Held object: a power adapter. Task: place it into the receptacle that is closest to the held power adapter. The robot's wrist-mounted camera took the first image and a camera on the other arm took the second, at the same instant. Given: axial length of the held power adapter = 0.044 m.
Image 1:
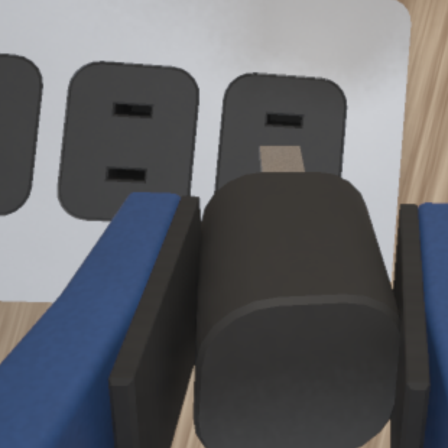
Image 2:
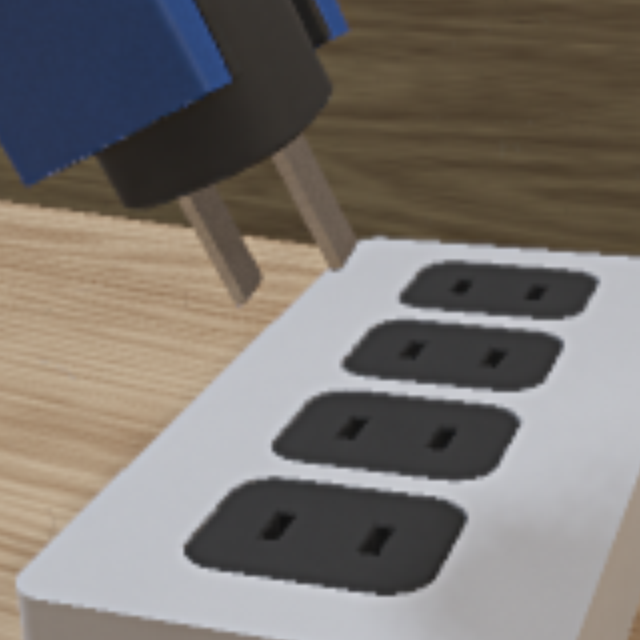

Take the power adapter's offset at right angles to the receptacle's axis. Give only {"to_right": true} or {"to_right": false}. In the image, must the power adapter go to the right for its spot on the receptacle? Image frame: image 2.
{"to_right": true}
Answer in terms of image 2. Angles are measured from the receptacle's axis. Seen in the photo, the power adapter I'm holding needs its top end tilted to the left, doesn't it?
No
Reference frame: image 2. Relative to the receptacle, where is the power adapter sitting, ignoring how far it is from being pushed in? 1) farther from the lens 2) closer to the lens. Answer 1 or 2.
1
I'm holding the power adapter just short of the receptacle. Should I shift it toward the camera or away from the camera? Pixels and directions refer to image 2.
I should shift it toward the camera.
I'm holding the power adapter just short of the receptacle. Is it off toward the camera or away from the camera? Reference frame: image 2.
It's off away from the camera.
